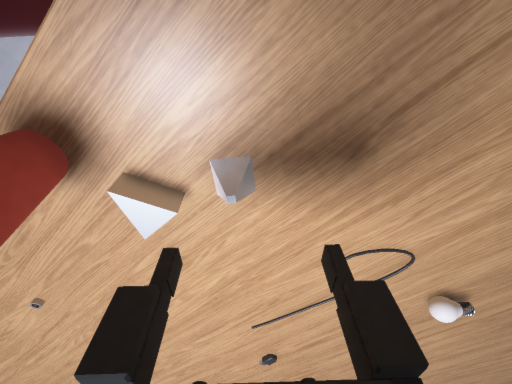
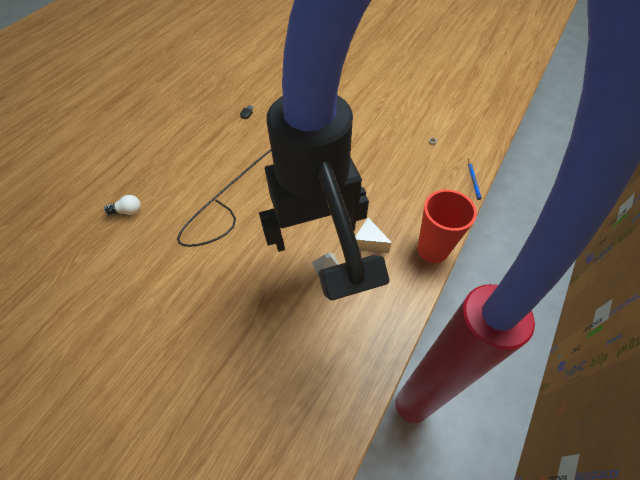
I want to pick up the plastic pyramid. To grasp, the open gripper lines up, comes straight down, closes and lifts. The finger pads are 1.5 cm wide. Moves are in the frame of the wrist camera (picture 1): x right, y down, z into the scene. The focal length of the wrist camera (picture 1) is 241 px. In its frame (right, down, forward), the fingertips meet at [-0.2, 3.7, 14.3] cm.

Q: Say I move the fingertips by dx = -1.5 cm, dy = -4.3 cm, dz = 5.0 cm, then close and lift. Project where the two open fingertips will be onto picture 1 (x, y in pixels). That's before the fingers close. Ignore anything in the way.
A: [181, 184] and [287, 183]

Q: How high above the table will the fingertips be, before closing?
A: 2.1 cm

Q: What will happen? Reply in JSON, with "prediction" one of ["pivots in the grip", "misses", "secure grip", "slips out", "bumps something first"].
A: {"prediction": "secure grip"}

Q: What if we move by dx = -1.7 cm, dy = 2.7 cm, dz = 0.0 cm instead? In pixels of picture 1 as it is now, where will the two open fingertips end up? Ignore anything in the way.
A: [152, 301] and [294, 298]

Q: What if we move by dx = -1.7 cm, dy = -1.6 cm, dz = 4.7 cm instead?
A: [177, 219] and [284, 217]

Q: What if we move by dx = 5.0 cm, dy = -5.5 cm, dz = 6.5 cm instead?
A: [262, 171] and [360, 170]

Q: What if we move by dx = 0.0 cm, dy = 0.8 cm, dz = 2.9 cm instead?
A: [193, 256] and [311, 253]

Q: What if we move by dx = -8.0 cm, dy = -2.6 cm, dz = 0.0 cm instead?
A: [44, 210] and [187, 208]

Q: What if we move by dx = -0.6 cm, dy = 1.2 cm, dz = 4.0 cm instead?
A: [189, 258] and [300, 255]

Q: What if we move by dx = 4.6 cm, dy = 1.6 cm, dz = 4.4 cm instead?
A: [258, 261] and [367, 258]

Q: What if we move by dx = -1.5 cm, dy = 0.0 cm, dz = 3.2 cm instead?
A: [174, 244] and [290, 241]
